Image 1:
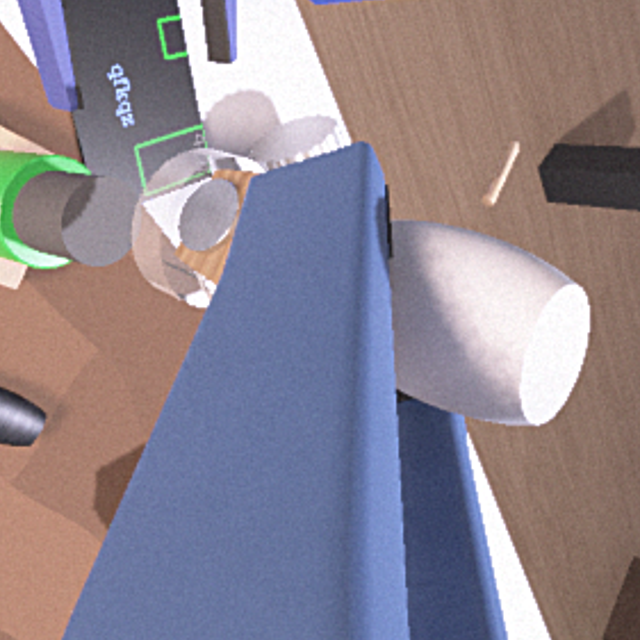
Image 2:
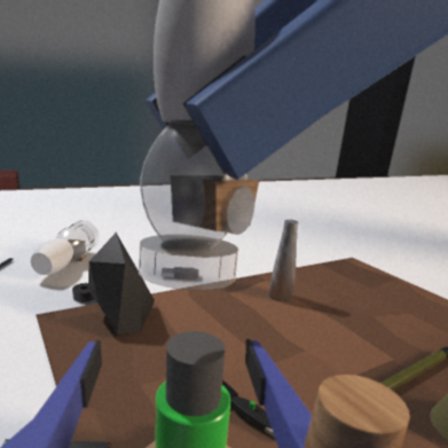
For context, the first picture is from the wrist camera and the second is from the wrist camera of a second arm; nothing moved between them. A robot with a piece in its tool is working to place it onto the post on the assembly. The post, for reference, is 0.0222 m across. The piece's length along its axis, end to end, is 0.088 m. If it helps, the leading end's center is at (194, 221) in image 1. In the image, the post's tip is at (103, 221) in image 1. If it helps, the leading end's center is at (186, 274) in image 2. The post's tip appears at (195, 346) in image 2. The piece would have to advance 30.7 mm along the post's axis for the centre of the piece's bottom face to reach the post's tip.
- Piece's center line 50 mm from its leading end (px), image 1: (364, 283)
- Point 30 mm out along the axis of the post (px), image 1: (178, 235)
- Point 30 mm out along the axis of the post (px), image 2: (199, 274)
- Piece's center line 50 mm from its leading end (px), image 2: (198, 119)
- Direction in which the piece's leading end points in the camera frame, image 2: [-0.06, 0.95, 0.29]
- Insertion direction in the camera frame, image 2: [-0.03, 0.91, 0.40]
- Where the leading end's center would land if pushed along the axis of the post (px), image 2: (183, 349)
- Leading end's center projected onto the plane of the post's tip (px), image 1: (117, 208)
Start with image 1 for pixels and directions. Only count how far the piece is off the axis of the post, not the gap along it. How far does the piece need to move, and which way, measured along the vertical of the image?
3.7 mm toward the bottom
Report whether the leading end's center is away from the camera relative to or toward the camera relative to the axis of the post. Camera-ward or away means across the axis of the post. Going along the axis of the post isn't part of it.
Away
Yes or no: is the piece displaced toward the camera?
No
